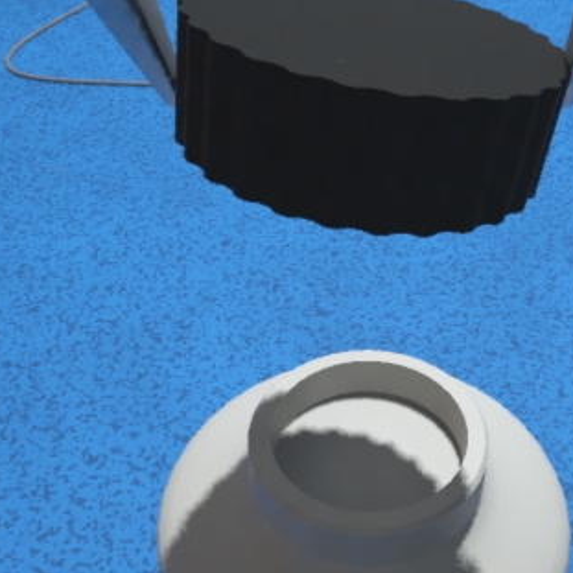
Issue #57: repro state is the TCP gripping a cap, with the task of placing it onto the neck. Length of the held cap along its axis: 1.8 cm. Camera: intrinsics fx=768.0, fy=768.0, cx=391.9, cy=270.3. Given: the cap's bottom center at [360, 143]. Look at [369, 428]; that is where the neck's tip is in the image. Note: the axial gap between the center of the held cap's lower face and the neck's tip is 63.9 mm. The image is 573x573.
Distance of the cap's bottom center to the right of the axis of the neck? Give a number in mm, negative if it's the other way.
-3.2
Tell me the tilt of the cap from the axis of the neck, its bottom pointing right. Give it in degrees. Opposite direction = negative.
-7
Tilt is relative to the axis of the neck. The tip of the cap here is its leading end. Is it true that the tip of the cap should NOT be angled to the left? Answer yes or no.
yes
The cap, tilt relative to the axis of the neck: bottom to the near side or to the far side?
Near side
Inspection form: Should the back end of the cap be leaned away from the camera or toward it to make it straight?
The back end should be leaned 3° toward the camera.
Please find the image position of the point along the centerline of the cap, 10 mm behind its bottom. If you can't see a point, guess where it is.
[370, 80]
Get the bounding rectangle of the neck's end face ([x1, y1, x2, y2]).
[252, 350, 485, 527]
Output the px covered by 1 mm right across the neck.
4.9
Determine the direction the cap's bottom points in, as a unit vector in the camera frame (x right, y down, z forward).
[-0.17, 0.83, 0.53]
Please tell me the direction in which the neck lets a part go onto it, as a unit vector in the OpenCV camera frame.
[-0.05, 0.81, 0.59]
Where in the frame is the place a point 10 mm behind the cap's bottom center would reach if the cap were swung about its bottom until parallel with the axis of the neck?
[362, 80]
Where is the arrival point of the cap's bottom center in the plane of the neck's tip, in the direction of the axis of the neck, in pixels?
[353, 428]
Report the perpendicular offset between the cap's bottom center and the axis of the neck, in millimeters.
3.2
